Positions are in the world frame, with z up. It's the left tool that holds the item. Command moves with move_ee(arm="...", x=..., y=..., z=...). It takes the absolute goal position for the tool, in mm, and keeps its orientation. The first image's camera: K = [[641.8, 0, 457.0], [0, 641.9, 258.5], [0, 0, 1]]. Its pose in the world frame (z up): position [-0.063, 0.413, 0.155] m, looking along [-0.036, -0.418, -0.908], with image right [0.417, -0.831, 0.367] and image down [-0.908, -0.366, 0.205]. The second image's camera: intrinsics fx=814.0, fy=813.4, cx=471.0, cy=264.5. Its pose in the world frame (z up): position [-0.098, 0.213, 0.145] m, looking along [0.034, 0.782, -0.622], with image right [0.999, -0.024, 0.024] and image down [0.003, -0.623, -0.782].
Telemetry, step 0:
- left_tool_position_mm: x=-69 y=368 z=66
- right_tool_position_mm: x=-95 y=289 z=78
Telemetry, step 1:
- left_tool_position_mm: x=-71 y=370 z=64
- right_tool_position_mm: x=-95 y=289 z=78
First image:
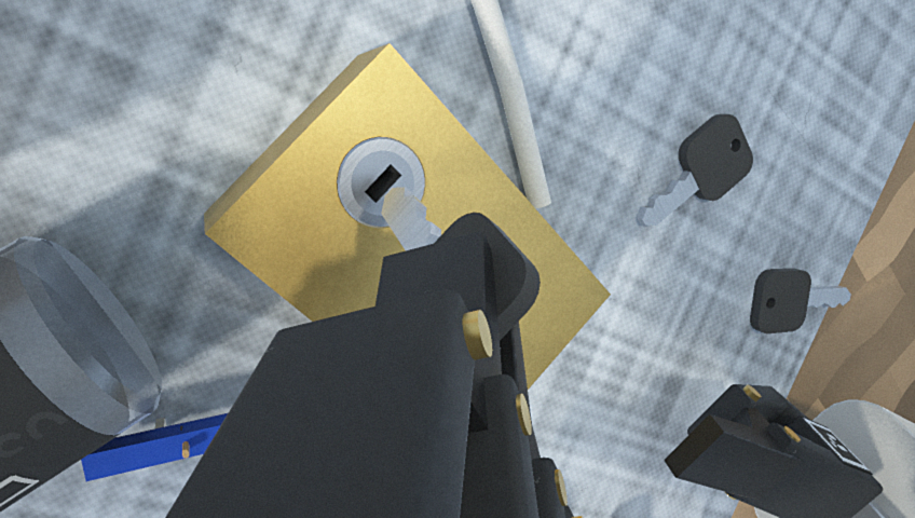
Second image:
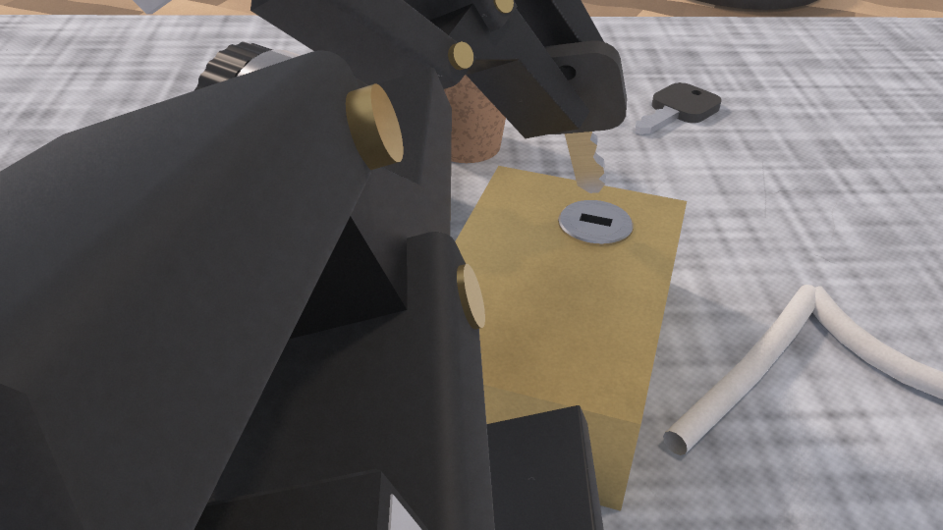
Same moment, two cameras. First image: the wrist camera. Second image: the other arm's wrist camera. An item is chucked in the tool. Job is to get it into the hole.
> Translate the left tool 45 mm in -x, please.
move_ee(arm="left", x=-116, y=370, z=64)
